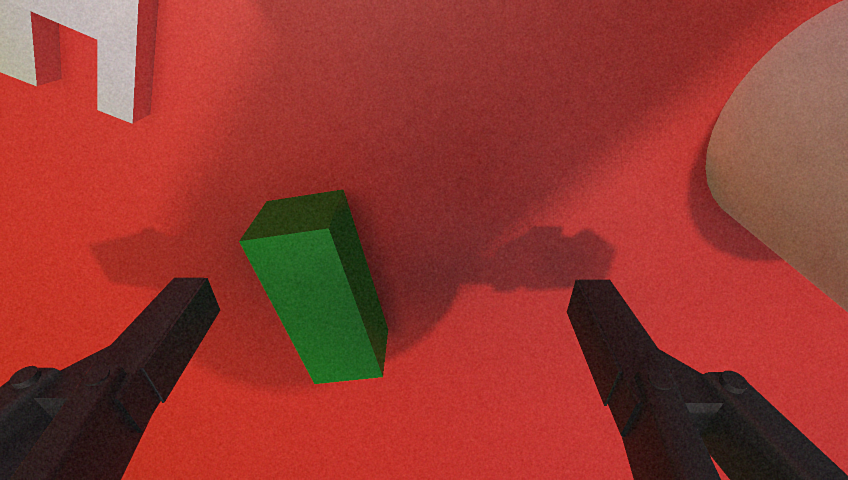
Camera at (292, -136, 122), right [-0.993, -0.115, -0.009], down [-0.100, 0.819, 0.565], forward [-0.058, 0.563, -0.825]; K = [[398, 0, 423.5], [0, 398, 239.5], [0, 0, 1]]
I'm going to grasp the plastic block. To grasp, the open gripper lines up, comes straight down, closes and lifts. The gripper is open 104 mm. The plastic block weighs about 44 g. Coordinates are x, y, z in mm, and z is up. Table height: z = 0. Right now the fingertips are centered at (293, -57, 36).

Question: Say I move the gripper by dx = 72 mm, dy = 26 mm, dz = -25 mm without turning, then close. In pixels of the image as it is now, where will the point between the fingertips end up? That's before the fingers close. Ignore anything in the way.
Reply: (199, 282)

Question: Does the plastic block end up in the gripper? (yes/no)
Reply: no
